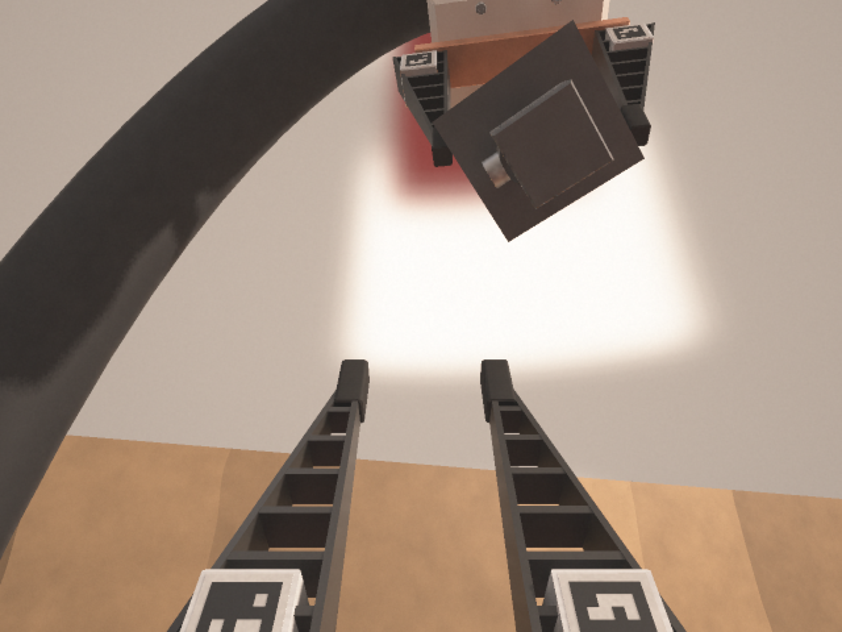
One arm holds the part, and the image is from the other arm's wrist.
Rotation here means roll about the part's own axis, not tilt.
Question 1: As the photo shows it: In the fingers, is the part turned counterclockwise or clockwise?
counterclockwise
